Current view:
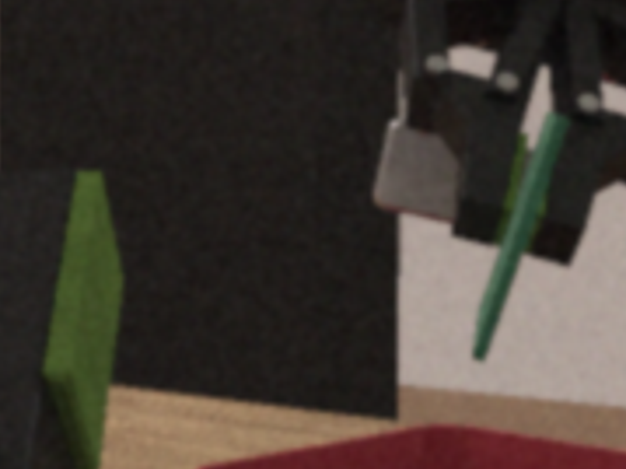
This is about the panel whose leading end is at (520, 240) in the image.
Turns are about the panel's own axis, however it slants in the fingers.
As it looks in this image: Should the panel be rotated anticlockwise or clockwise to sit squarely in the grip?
anticlockwise

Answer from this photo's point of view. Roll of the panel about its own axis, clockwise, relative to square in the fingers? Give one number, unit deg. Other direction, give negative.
4.5

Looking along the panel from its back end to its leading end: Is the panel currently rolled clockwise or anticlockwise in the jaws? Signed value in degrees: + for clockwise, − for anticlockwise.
-4.5
